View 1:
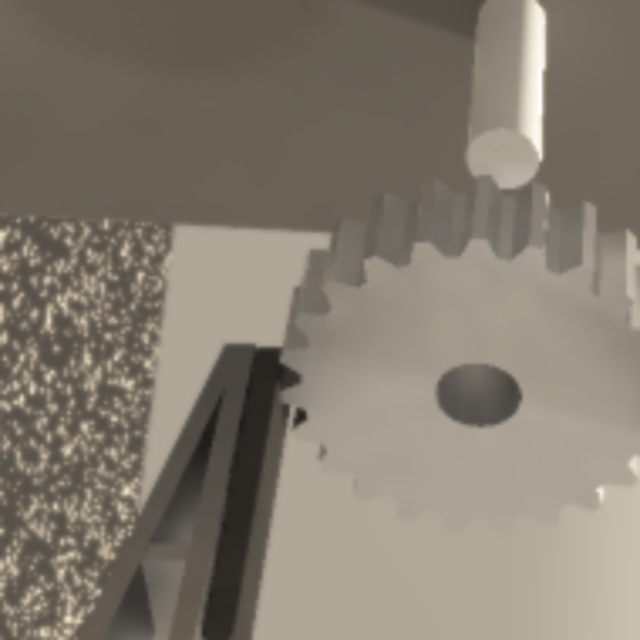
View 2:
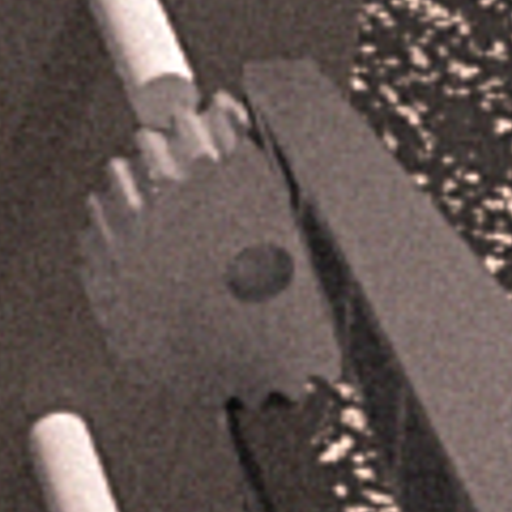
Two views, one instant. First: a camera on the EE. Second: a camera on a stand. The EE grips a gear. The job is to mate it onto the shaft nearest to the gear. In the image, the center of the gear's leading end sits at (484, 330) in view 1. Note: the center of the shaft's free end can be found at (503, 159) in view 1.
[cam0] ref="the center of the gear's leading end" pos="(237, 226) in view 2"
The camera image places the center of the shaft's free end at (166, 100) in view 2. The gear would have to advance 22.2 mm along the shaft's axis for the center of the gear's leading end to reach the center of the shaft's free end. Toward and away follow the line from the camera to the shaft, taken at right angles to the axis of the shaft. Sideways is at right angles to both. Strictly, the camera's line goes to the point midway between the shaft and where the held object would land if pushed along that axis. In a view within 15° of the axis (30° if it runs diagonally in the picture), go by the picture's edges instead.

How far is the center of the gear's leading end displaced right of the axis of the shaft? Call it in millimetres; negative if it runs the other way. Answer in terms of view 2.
1.4
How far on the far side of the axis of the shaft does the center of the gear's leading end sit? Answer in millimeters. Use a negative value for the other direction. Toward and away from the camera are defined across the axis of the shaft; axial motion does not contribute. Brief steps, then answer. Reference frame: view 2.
View 2: leading end at (237, 226), shaft at (166, 100)
View 1: leading end at (484, 330), shaft at (503, 159)
Let g be the gap along the axis, d the offset away from view 2's camera, and s the offset to the right in view 2
s ≈ 1.4 mm
In view 2 it looks 13.9 mm out along the axis: 0.57 g + 0.82 d = 13.9
In view 1 it looks -0.7 mm across the axis (right is positive): -0.89 d + 0.46 s = -0.7
Solving: g = 22.2 mm, d = 1.5 mm
Answer: 1.5
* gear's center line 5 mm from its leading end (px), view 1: (480, 370)
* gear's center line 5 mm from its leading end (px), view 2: (250, 256)
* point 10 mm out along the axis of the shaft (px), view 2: (189, 153)
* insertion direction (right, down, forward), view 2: [-0.21, -0.44, 0.87]
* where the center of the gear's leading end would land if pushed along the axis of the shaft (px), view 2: (183, 106)
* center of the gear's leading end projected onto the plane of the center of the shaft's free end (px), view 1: (494, 176)
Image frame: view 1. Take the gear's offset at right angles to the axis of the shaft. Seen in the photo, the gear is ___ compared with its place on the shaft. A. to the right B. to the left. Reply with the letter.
B
